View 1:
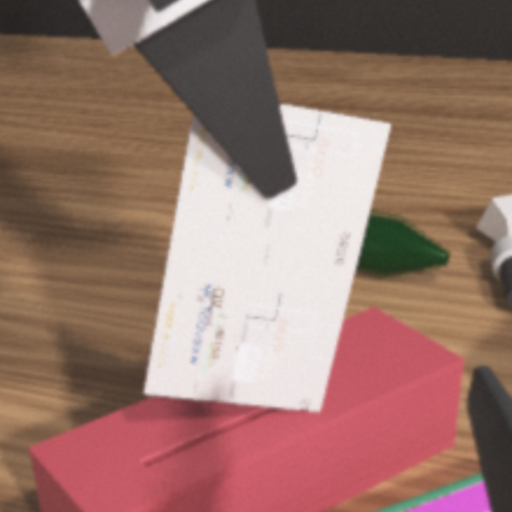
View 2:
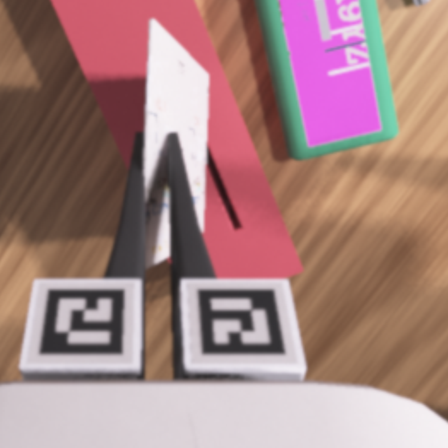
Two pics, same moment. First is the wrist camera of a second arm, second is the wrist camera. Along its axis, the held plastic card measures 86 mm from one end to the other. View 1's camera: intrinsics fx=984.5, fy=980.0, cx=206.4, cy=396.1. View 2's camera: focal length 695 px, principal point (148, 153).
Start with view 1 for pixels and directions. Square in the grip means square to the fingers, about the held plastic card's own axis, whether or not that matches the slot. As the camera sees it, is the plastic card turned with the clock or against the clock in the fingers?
with

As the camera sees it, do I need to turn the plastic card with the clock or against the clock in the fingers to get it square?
against

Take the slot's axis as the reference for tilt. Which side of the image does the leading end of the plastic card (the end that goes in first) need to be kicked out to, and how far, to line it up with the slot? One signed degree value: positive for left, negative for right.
-14°

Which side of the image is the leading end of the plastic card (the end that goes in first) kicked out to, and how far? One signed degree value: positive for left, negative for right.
14°

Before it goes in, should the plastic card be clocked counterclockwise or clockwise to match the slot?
counterclockwise

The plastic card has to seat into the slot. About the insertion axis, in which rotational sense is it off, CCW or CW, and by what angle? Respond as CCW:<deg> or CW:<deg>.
CW:23

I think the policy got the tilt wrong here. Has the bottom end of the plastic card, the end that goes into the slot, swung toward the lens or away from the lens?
toward

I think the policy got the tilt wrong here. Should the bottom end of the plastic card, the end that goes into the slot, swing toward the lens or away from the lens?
away

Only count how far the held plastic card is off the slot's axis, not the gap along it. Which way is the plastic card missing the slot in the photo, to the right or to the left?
It's missing it to the right.

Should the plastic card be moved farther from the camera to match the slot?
No

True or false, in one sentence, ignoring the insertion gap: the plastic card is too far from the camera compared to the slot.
True, it is too far from the camera.
